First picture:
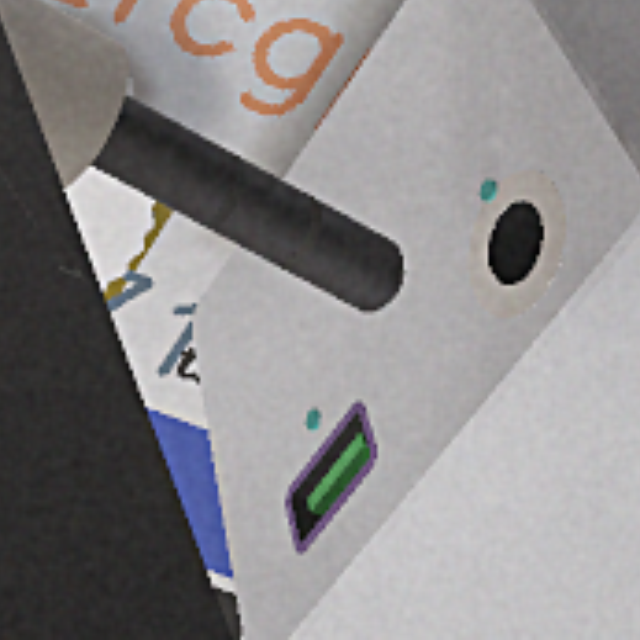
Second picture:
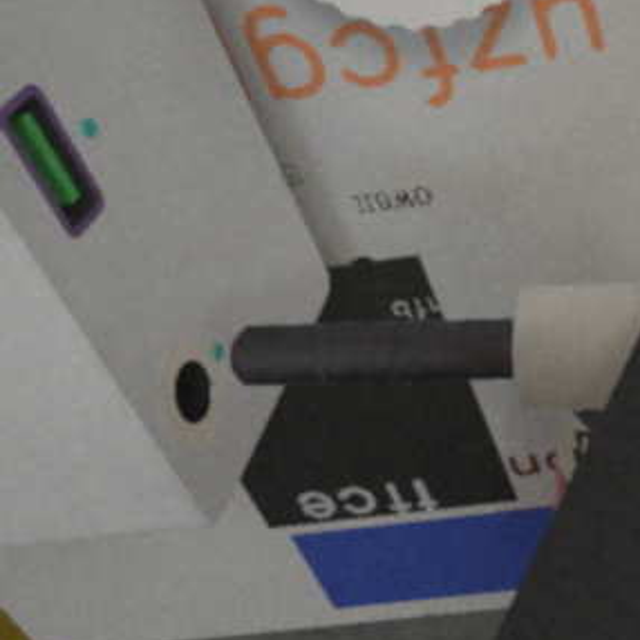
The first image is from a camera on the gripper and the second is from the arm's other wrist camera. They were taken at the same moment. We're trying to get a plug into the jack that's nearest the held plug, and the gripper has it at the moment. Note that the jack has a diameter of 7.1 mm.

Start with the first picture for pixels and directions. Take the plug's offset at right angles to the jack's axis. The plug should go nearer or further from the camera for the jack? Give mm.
Nearer, 1.3 mm.
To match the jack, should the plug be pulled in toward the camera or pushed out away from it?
Pulled in
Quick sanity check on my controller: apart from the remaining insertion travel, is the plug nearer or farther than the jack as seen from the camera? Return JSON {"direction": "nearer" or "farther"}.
{"direction": "farther"}
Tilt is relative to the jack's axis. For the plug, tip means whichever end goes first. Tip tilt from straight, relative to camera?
3.6° away from the camera.
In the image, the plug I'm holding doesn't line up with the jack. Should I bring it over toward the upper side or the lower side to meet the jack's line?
upper
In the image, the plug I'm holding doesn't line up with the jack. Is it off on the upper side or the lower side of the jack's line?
lower
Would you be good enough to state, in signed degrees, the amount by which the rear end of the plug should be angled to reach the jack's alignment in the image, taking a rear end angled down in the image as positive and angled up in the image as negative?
+6.4°
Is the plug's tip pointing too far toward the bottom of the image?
Yes
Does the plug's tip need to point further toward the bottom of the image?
No
